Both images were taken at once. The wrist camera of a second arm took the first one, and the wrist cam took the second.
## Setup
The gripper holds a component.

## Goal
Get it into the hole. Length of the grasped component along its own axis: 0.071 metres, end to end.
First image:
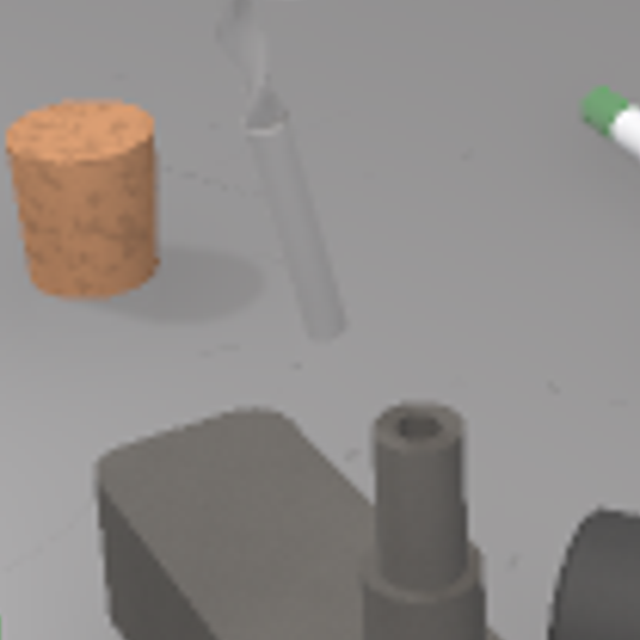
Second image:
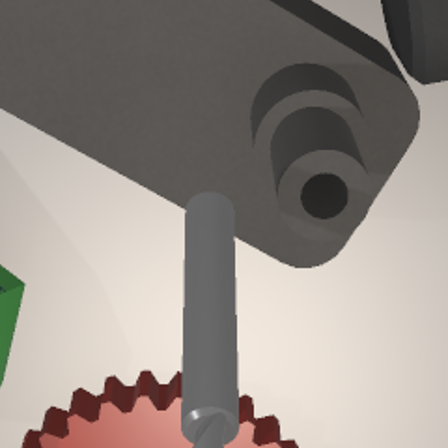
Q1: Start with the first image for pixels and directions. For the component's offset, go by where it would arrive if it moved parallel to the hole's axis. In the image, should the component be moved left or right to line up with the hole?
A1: Right
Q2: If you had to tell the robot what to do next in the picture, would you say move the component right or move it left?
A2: I'd say move it right.
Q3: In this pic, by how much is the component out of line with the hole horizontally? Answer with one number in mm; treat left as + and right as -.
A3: +9.9 mm
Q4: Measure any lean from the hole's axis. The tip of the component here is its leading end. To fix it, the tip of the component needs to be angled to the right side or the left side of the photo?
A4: It needs to be angled to the left side.
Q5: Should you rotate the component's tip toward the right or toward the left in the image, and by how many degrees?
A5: Toward the left, 9°
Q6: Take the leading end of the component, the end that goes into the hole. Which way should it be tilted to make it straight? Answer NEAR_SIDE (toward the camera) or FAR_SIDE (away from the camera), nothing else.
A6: NEAR_SIDE
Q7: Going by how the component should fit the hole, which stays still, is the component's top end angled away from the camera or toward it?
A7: The top end is angled 15 degrees toward the camera.
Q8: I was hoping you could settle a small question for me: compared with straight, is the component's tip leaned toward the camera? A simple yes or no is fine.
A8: No
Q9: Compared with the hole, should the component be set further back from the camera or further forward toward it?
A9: Further forward
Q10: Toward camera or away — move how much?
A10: 8.0 mm toward the camera.
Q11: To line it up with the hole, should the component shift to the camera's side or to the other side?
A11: the camera's side
